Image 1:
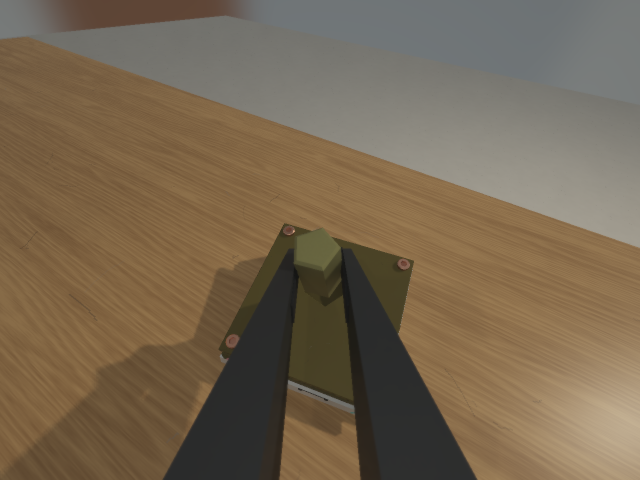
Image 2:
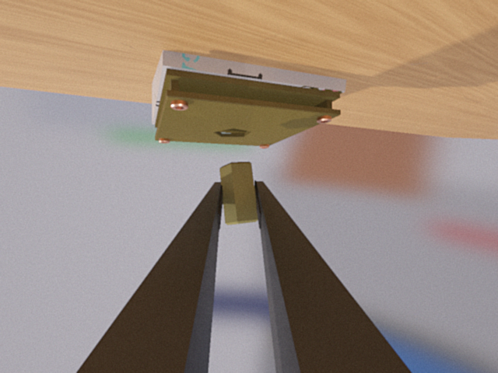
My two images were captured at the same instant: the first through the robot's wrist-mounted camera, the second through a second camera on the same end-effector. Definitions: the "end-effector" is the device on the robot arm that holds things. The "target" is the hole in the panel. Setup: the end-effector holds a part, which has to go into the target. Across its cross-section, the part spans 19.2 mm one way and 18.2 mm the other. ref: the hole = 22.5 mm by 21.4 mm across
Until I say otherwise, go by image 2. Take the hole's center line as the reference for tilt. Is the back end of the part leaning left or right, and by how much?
Right, 5°

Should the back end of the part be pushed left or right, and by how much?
Left, 5°

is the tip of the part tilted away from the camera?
yes

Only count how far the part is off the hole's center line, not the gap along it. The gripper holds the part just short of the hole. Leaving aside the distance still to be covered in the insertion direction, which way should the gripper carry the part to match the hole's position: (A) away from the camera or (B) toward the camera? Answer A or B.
A

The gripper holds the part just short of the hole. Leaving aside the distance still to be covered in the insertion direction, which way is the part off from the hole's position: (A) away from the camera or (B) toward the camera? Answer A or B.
B

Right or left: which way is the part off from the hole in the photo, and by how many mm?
Right, 1.7 mm

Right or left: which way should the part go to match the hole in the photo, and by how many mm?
Left, 1.7 mm
